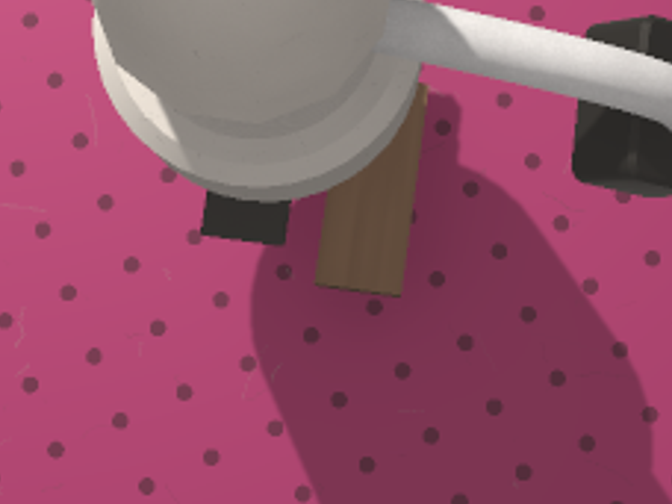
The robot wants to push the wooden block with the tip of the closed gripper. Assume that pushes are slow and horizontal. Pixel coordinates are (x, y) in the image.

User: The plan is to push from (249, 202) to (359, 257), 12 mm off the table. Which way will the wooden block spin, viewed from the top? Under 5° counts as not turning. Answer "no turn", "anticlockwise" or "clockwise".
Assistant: anticlockwise
